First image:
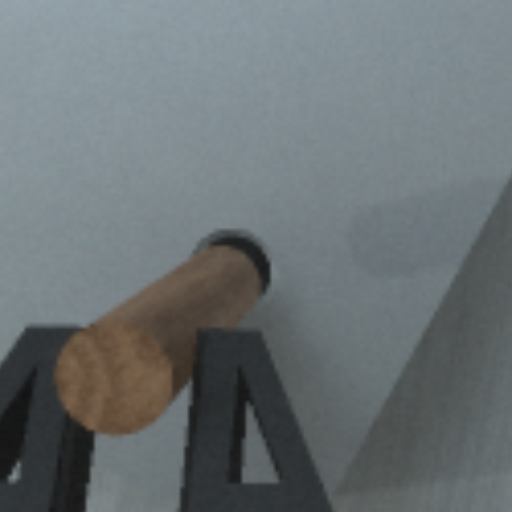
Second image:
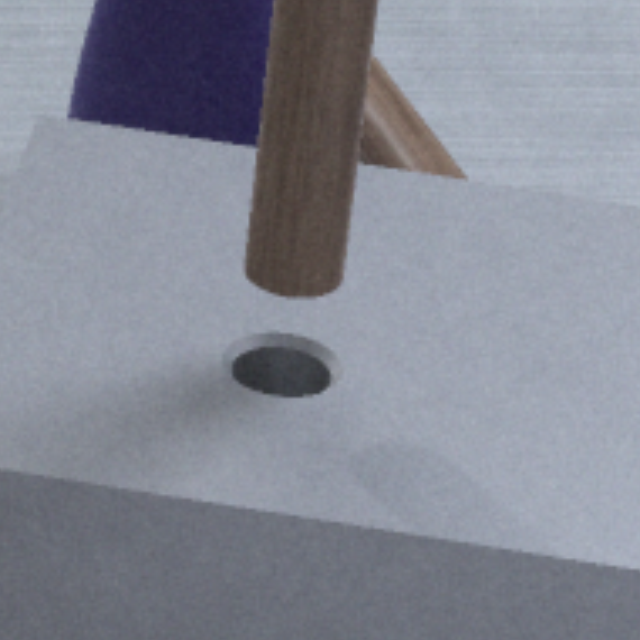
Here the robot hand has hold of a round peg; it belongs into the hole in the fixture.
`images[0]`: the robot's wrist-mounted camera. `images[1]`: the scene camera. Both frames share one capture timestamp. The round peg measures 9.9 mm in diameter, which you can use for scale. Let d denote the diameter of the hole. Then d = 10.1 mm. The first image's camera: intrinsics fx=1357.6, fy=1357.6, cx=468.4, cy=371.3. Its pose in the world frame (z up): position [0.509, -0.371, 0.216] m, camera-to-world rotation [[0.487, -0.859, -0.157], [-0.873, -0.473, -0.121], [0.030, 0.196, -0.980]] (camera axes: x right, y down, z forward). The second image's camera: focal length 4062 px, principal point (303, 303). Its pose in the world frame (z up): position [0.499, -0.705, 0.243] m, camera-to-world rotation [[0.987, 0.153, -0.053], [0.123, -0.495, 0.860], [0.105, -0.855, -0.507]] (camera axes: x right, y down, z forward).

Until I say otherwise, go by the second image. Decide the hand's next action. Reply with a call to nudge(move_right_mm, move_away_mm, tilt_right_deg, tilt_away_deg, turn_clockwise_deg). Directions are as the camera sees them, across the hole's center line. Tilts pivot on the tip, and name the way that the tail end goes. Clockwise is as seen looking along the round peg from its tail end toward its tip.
nudge(0.0, 0.1, 0, 0, 0)
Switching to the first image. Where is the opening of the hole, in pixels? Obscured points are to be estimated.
(232, 273)
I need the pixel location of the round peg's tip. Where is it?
(221, 284)
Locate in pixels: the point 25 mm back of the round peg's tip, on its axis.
(187, 314)
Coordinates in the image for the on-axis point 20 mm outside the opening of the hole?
(209, 294)
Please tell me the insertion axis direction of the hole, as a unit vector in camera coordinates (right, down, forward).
[-0.03, -0.20, 0.98]
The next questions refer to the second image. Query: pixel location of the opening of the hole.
(282, 364)
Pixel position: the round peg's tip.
(293, 272)
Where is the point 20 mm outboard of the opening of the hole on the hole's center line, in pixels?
(303, 190)
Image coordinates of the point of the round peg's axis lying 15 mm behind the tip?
(309, 139)
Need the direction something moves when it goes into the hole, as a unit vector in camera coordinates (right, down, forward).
[-0.11, 0.86, 0.51]
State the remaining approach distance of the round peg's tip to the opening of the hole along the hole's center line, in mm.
11 mm
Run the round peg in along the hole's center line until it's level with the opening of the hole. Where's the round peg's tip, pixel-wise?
(282, 364)
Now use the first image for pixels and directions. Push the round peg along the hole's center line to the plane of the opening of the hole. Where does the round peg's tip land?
(233, 273)
